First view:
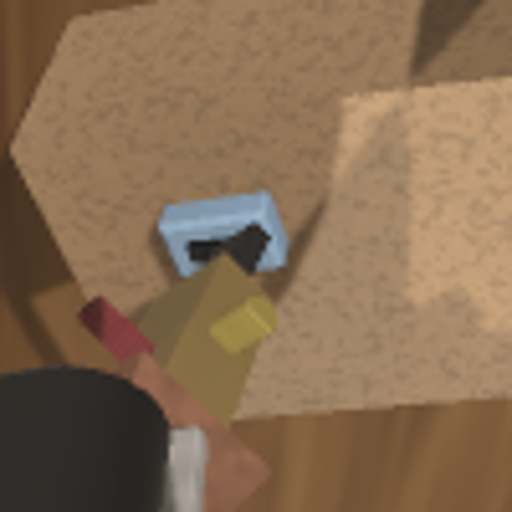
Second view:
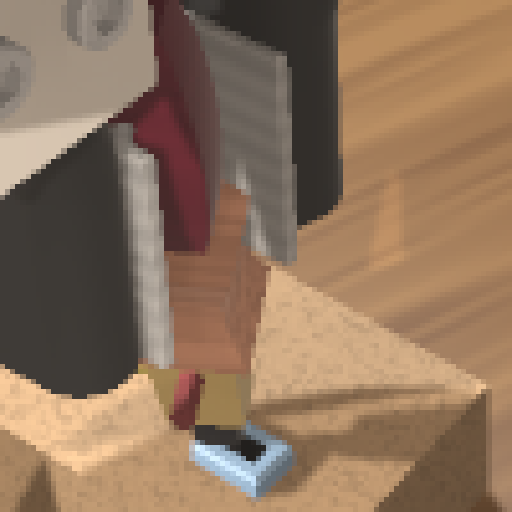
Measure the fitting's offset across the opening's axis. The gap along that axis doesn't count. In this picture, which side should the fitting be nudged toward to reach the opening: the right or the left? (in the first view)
It should be nudged toward the left.
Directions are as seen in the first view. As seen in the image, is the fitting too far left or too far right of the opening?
Too far right
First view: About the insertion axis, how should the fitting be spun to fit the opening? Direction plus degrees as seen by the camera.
CW 28°
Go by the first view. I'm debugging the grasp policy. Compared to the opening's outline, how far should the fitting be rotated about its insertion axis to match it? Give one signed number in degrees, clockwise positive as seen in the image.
28°
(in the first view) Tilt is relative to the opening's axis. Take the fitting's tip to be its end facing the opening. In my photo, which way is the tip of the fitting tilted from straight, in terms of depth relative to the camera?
Away from the camera
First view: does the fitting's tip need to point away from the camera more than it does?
no
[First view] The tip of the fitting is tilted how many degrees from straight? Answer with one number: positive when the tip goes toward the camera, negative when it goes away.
-5°
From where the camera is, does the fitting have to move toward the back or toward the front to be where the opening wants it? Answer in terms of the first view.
back
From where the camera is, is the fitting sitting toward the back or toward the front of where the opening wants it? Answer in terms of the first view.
front
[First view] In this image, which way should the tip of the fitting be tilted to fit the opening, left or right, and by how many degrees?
Left, 8 degrees
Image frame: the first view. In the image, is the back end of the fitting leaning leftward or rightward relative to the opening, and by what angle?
Leftward, 8°
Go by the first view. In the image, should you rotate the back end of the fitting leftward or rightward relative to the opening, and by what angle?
Rightward, 8°
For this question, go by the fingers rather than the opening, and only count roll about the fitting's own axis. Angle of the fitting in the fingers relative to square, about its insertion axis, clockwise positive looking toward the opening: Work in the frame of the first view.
-29°
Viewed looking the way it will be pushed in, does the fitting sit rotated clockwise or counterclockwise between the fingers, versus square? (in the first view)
counterclockwise
